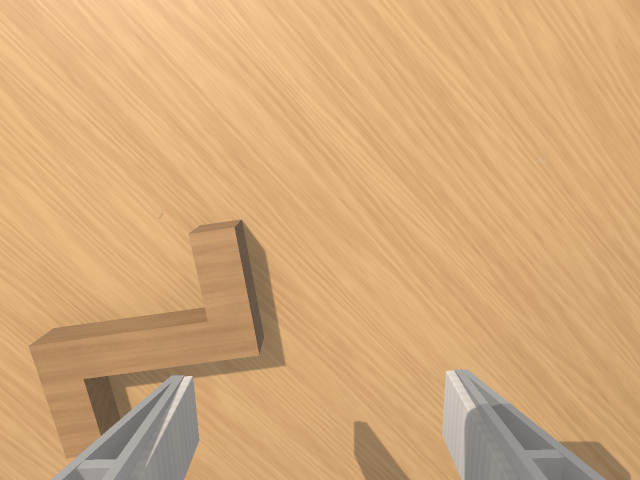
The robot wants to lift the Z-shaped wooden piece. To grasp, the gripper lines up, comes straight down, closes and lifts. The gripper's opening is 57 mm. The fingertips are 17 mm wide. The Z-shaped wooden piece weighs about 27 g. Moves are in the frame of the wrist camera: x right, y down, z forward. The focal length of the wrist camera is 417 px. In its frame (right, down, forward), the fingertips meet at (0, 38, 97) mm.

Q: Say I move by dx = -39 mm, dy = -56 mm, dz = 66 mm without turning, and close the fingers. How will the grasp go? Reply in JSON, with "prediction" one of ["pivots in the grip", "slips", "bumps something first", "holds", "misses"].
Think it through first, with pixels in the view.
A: Open fingertips: (146, 195) and (293, 193)
Their height above the table: 6 mm
Way in: clear.
Between the pads: nothing. They close 3 mm to the side of it.
Answer: {"prediction": "misses"}
